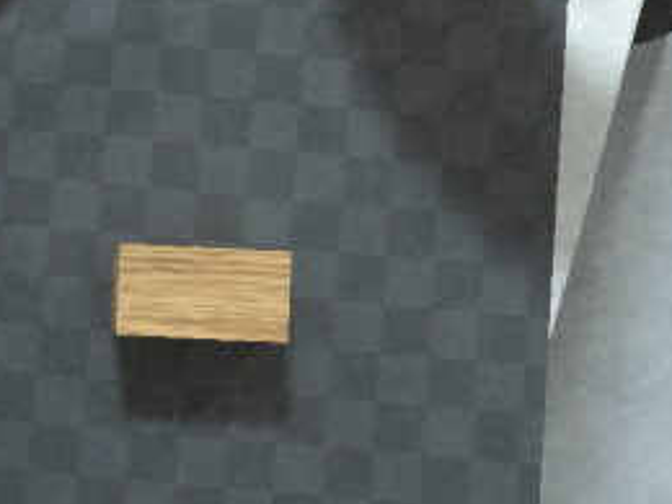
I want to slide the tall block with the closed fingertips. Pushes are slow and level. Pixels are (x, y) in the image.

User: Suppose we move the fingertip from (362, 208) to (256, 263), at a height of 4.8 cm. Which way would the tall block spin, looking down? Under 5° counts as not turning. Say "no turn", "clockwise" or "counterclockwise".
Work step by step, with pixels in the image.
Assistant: In the image, it goes mostly left.
The center of mass is at (196, 291). Projected to the push's height, it's at (200, 292).
The push's line passes through the center of mass.
Pushing left, through the center of mass, slides it with almost no turn.
Answer: no turn
